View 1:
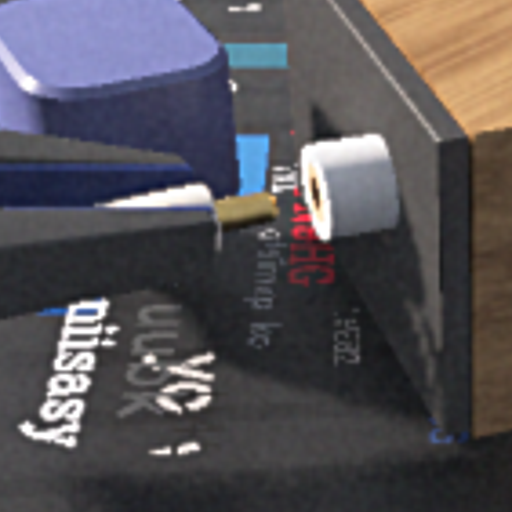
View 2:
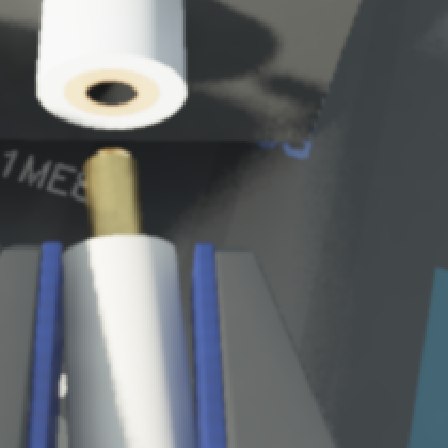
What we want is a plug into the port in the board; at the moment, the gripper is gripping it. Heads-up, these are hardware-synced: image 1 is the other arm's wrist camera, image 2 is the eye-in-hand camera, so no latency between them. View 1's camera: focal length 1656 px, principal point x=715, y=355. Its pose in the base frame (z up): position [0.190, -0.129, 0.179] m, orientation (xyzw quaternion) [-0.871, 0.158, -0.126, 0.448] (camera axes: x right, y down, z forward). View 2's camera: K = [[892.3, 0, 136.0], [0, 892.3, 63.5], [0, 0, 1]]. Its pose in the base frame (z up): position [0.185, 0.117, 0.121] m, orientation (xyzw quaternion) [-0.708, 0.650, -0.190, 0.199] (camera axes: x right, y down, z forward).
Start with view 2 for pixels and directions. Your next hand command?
Tilt the plug's rear end 5° to the left, pivoting on its tip. Move the plug 1 mm toward the viewer. Then slide it straight in.
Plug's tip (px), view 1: x=273, y=205
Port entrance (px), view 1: x=315, y=192
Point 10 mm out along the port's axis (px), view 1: x=257, y=202
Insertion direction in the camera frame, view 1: [0.89, -0.20, 0.42]
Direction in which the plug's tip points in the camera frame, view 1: [0.84, -0.25, 0.49]
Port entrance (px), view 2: x=111, y=93
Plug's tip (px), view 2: x=110, y=158
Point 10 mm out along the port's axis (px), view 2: x=109, y=176
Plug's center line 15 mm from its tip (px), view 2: x=121, y=296
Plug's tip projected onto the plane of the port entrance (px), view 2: x=111, y=98
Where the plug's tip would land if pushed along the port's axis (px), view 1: x=316, y=198
